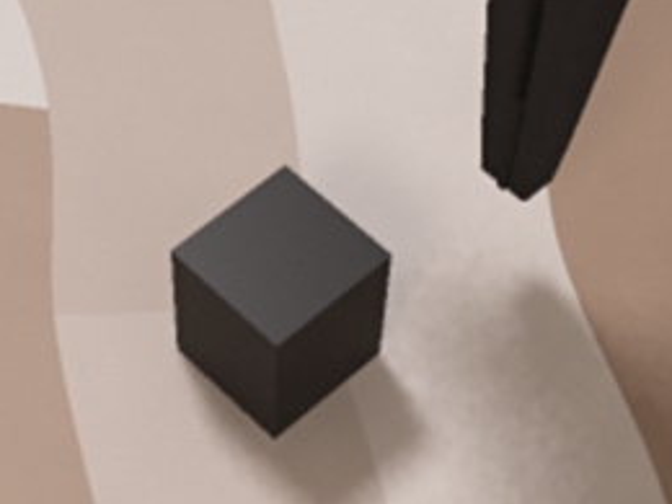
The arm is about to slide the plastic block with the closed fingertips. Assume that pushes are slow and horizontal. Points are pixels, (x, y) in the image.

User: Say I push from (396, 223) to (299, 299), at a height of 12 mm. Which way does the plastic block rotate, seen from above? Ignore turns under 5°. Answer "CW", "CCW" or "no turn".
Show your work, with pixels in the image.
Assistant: In the image, it goes mostly left.
The center of mass is at (279, 304). Projected to the push's height, it's at (279, 317).
The push's line passes through the center of mass.
Pushing left, through the center of mass, slides it with almost no turn.
Answer: no turn
